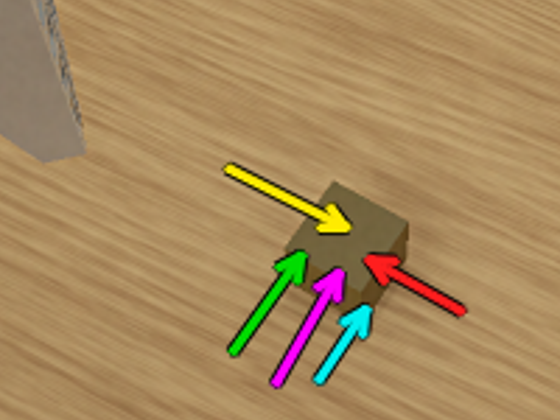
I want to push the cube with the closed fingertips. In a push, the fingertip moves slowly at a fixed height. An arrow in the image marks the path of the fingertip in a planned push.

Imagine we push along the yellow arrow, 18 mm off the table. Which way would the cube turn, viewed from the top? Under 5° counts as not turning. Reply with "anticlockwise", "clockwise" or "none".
clockwise

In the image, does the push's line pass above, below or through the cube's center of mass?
Above it

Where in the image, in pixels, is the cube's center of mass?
(348, 253)

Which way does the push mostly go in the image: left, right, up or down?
right
